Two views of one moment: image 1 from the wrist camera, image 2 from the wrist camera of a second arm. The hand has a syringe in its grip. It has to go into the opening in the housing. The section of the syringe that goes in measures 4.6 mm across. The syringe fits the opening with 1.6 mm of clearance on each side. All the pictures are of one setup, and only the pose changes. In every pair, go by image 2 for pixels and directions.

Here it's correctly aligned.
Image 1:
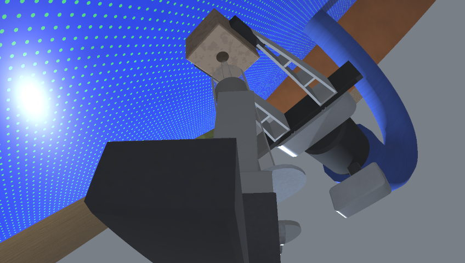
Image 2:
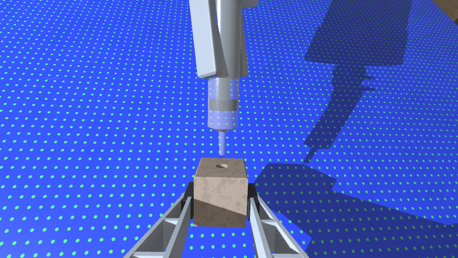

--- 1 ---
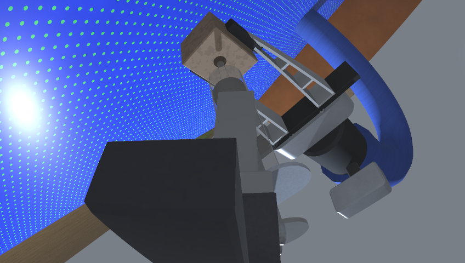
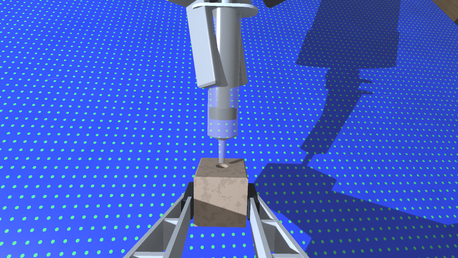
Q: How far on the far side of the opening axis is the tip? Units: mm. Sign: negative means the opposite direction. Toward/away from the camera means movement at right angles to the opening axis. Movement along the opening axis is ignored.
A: 0.1
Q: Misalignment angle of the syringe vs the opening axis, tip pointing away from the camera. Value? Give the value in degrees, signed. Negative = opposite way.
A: 0
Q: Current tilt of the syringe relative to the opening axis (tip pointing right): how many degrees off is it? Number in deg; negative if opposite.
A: 0

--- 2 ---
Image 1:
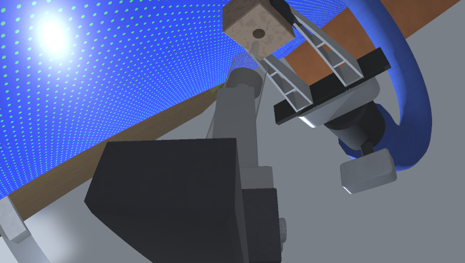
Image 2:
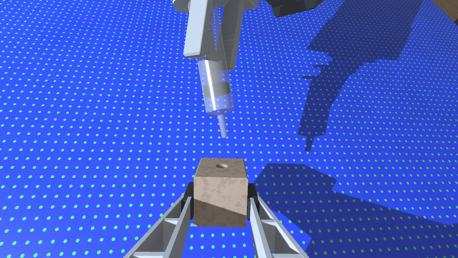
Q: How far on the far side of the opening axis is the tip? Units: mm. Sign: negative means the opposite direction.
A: 6.3
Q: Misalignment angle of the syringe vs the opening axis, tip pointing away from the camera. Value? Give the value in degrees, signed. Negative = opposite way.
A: -10
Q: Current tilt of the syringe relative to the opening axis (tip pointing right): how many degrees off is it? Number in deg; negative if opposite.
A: 11
